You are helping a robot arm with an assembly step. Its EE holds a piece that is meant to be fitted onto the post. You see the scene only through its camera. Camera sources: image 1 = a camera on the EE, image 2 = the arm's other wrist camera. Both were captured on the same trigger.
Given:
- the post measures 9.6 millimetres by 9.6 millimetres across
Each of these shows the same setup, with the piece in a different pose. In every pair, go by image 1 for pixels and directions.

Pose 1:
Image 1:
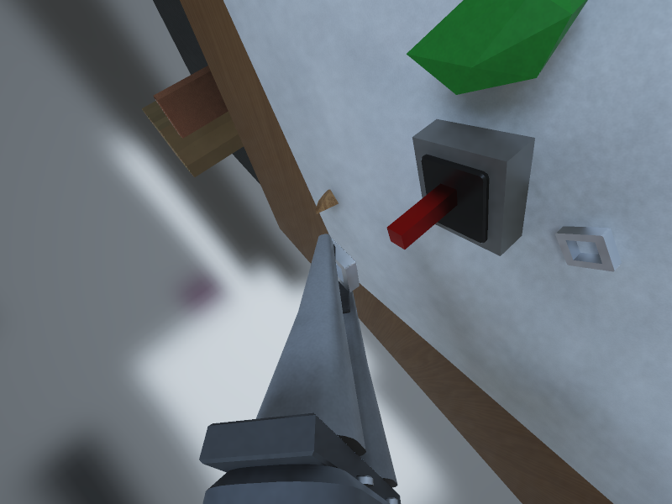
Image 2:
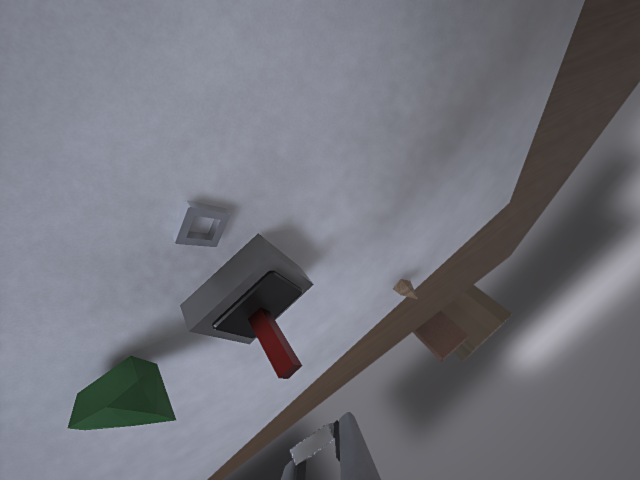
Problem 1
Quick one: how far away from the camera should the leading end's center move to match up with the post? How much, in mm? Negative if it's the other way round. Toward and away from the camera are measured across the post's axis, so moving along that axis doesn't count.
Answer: +2.3
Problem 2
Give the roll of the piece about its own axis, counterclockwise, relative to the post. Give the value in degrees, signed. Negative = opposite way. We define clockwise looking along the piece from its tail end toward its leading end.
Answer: -9
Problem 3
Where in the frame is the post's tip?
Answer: [395, 238]
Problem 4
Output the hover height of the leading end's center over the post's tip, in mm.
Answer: 26.3

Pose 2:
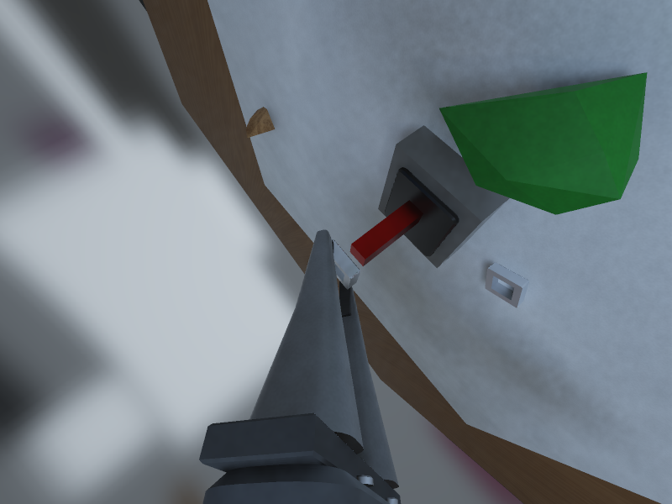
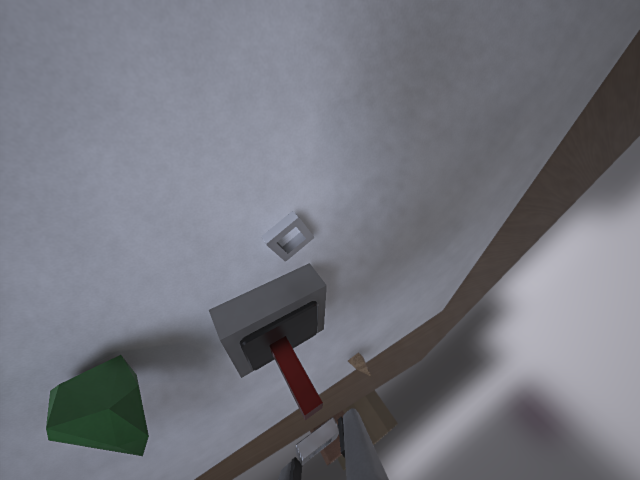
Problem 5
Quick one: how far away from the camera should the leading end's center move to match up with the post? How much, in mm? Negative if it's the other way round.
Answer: +4.3
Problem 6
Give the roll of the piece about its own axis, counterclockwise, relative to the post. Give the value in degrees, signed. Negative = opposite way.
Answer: -2
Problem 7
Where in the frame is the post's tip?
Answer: [357, 255]
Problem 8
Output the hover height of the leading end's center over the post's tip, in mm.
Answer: 7.3

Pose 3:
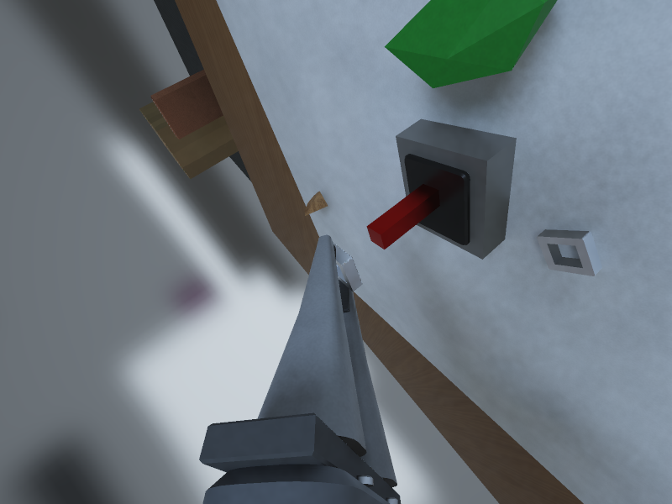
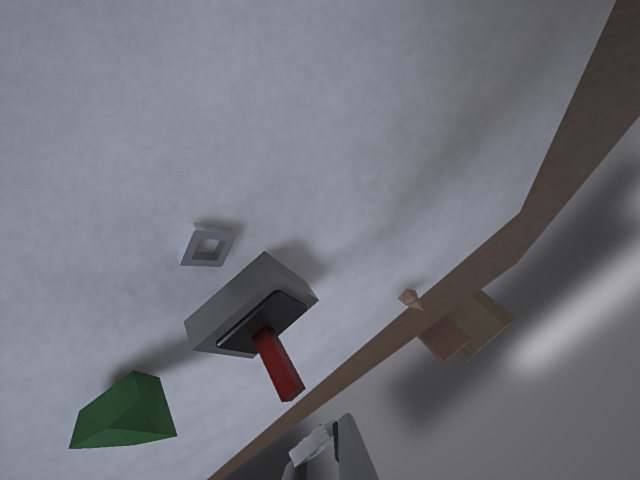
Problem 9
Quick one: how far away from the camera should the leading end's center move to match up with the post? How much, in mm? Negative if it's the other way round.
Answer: 0.0
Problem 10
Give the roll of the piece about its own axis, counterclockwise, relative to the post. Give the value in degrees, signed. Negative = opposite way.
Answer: 0
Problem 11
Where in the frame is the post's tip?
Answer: [375, 238]
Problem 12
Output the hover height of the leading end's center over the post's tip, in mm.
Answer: 18.0

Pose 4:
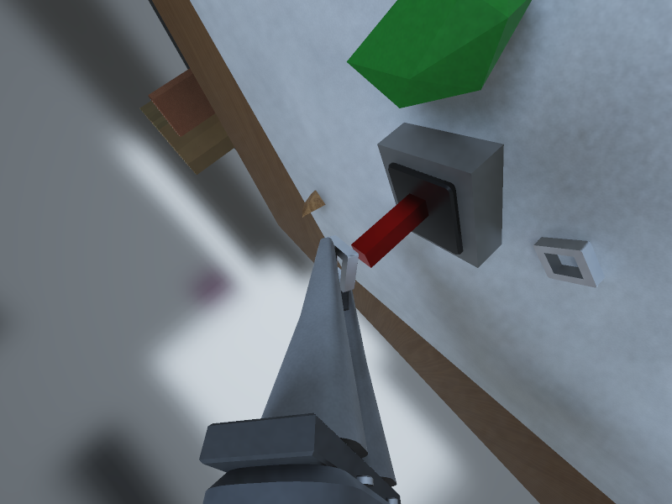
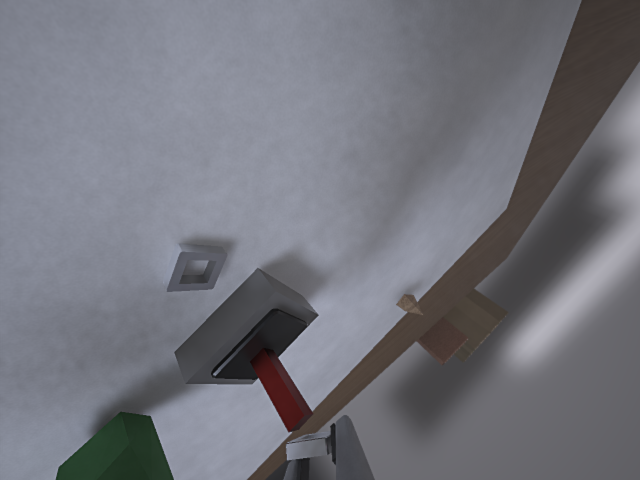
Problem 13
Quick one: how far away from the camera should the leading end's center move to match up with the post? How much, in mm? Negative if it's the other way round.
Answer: -2.7
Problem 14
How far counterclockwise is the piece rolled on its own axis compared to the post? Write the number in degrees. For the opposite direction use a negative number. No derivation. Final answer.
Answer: 0
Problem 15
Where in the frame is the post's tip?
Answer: [361, 256]
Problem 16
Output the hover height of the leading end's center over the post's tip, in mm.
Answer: 6.4

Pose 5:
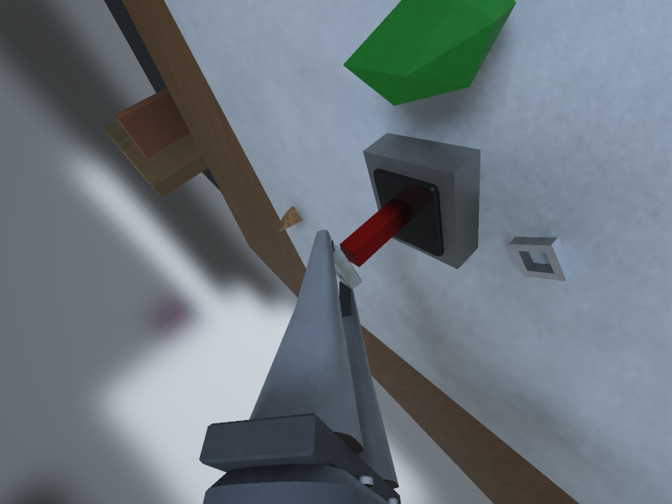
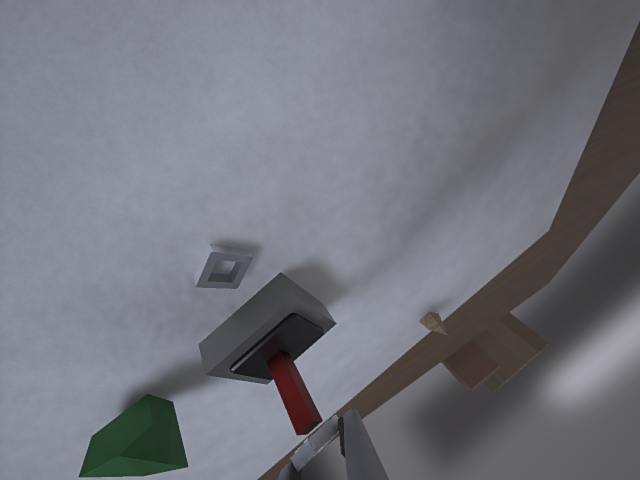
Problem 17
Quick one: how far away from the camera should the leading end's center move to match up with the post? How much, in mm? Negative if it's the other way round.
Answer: +0.3
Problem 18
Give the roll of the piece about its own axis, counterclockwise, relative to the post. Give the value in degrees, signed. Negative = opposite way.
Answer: +32
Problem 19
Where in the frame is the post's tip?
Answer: [349, 255]
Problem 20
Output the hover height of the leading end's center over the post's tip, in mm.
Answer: 3.3

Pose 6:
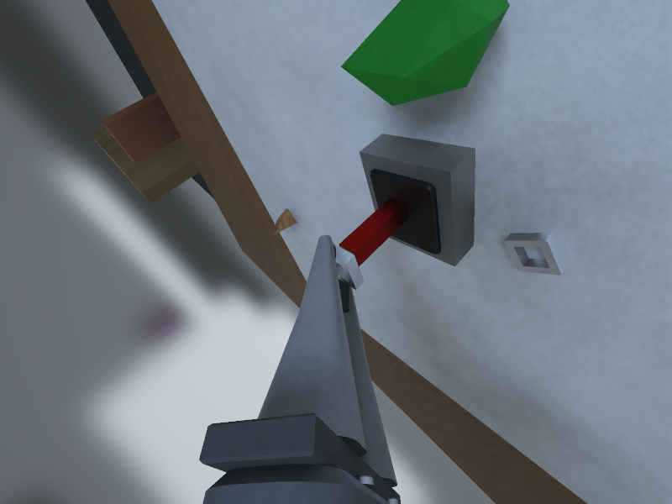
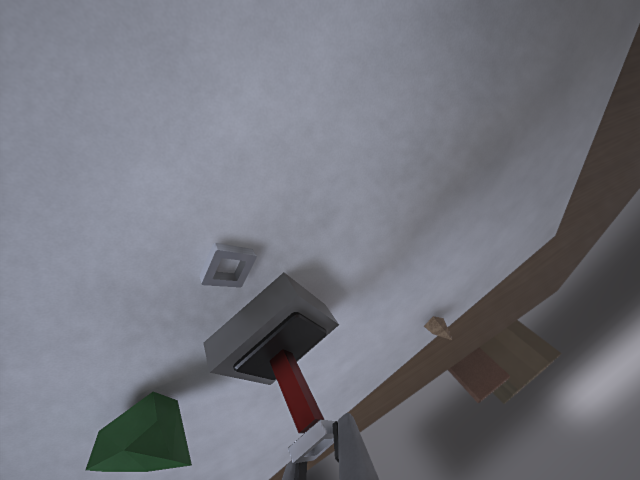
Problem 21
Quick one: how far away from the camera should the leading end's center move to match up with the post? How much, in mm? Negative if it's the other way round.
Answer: +0.7
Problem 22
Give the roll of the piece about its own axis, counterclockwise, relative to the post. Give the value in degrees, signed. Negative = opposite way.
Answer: 0
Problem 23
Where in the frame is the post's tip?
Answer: [348, 255]
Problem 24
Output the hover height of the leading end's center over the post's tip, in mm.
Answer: 3.0
